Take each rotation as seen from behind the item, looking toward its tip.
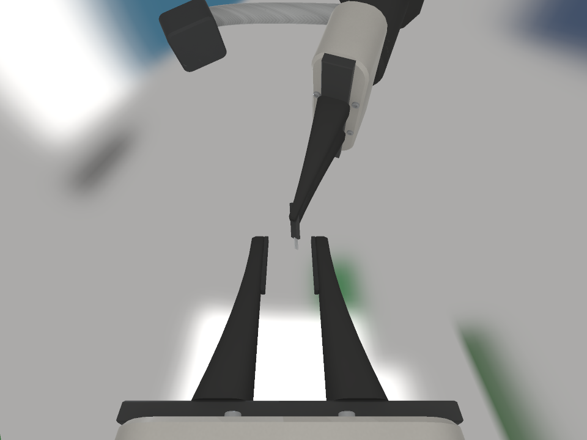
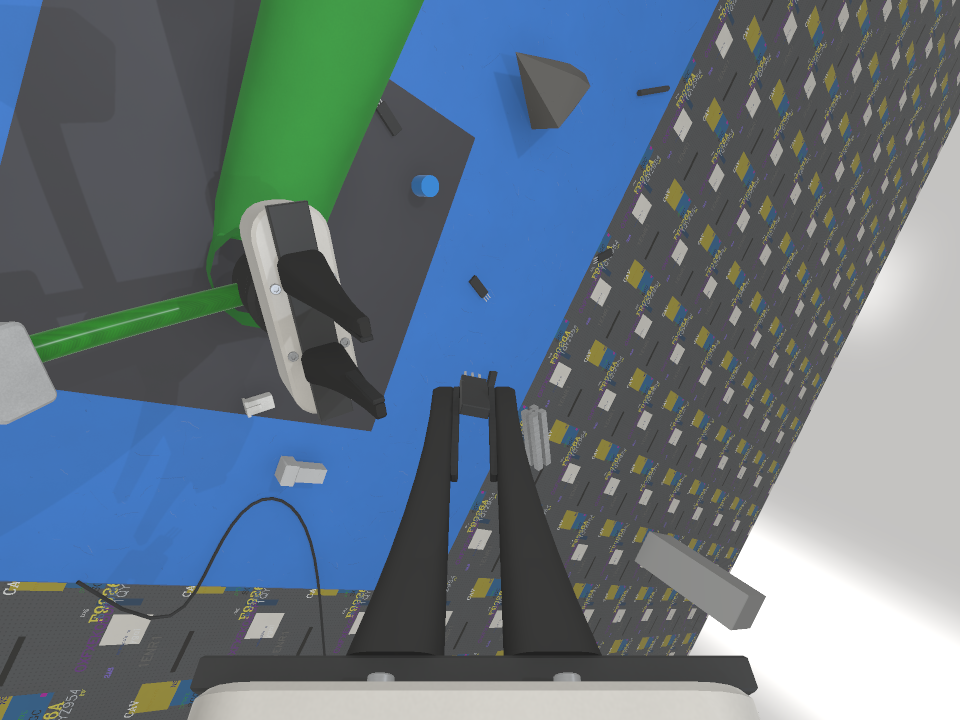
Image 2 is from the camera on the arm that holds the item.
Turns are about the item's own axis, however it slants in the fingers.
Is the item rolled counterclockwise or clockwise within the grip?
clockwise
